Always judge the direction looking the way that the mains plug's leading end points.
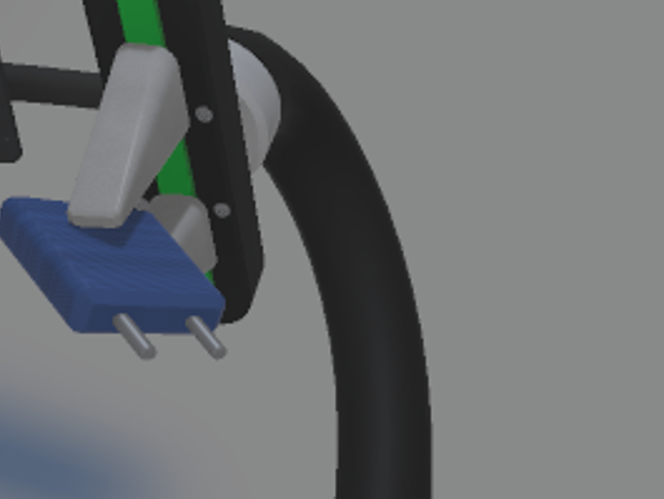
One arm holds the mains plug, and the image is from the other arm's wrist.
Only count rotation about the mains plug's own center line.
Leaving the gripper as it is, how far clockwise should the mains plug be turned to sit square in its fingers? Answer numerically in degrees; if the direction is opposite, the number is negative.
18

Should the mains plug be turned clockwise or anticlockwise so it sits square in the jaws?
Clockwise
